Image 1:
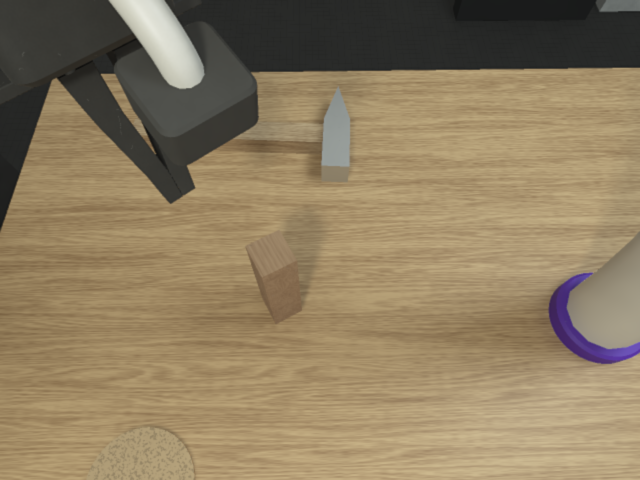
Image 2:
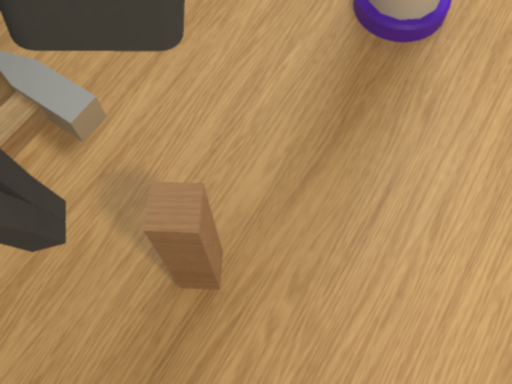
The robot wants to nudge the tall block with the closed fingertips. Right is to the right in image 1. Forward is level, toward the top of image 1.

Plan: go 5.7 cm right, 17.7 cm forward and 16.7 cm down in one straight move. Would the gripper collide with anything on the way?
No
